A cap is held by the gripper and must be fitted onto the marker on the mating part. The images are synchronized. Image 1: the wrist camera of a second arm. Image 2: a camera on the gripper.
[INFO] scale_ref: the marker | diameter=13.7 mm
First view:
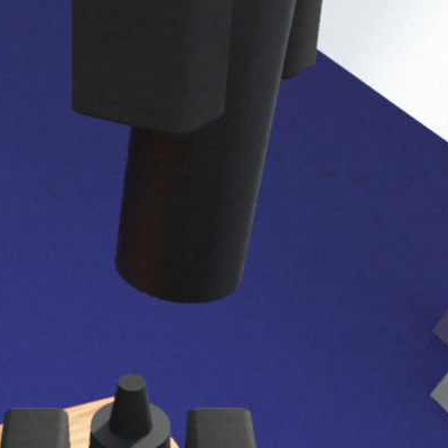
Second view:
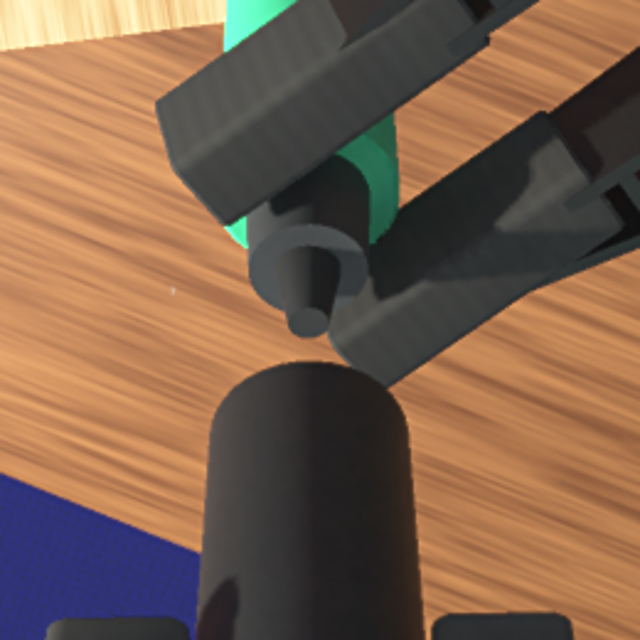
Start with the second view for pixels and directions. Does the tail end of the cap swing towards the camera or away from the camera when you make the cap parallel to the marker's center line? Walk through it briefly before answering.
Leading end at [309, 437]
20 mm back along its center line: [310, 613]
If it were straight, that would be at [310, 630]
The difference has a component of 15.7 px towards the camera
At about 8.48 px/mm, that's 15.7 / 8.48 = 1.9 mm
Its tail end leans asin(1.9 / 20) = 5° that way, so its leading end points away from the camera
=> away
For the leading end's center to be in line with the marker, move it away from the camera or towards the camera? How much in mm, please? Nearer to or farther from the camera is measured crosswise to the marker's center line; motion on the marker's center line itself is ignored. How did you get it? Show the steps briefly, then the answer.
The second view: leading end at [309, 437], marker at [308, 323]
The first view: leading end at [177, 268], marker at [131, 382]
Let g be the gap along the axis, d the offset away from the second view's camera, and s the offset to the right in the second view
s ≈ 0.0 mm
In the second view it looks 9.7 mm out along the axis: 0.68 g + 0.73 d = 9.7
In the first view it looks 5.7 mm across the axis (right is positive): -0.85 d - 0.52 s = 5.7
Solving: g = 21.5 mm, d = -6.7 mm
=> away, 6.7 mm
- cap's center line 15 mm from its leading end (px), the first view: [193, 168]
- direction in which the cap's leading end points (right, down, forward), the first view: [-0.10, 0.90, 0.42]
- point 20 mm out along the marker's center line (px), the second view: [309, 477]
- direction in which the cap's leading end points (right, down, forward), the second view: [-0.02, -0.48, 0.88]
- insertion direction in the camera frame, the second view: [-0.02, -0.56, 0.83]
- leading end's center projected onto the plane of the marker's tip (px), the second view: [308, 272]
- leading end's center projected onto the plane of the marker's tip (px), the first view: [170, 398]
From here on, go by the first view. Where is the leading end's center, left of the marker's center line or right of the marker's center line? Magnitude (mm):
right, 5.8 mm
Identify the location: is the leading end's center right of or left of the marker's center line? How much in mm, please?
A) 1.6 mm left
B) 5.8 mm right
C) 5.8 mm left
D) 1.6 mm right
B
